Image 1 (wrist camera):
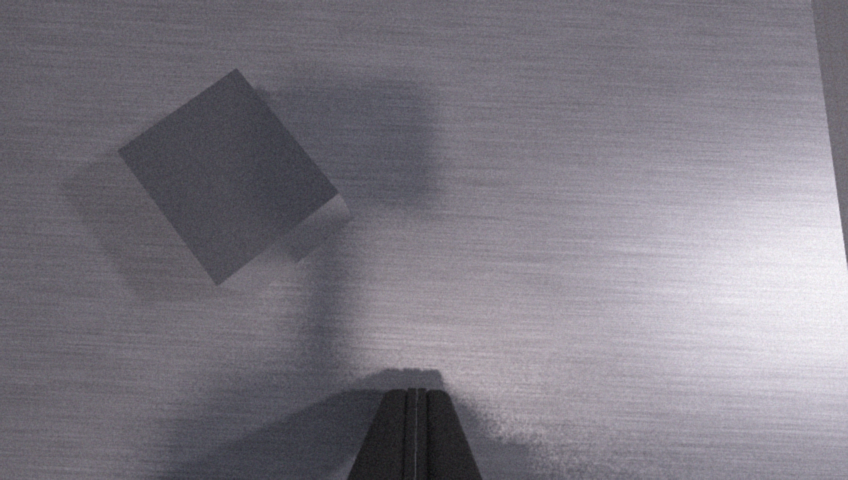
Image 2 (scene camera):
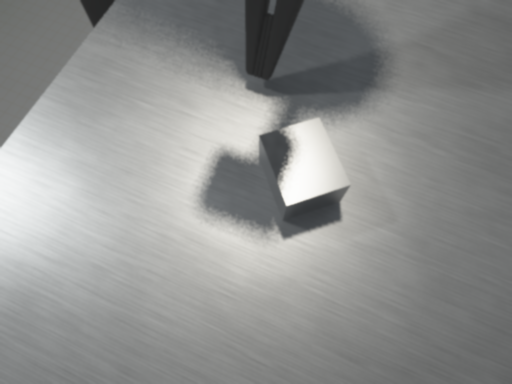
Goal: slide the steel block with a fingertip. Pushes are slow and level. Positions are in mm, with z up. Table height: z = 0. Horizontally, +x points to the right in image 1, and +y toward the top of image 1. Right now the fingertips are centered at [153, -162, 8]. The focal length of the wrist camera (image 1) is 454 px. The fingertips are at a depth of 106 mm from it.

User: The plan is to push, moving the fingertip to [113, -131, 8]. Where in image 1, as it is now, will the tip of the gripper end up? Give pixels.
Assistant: [252, 266]

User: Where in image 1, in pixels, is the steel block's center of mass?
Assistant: [246, 188]

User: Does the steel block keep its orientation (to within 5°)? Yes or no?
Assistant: No

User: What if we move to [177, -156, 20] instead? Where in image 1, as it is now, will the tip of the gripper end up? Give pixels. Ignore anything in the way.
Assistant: [527, 377]

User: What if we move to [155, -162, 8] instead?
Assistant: [422, 398]
